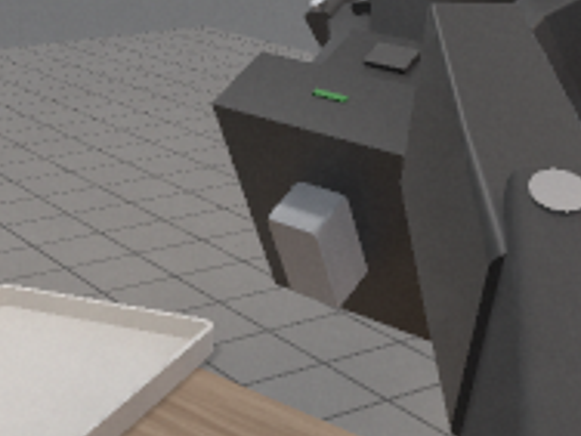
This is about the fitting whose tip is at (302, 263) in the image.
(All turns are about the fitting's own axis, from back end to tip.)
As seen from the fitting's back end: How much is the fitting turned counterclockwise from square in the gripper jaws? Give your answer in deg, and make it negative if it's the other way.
17
